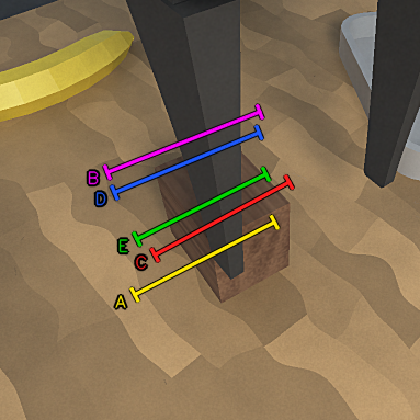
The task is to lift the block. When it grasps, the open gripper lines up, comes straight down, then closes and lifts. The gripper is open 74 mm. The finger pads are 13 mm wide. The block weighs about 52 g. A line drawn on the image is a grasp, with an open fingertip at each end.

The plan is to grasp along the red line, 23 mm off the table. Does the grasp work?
Yes
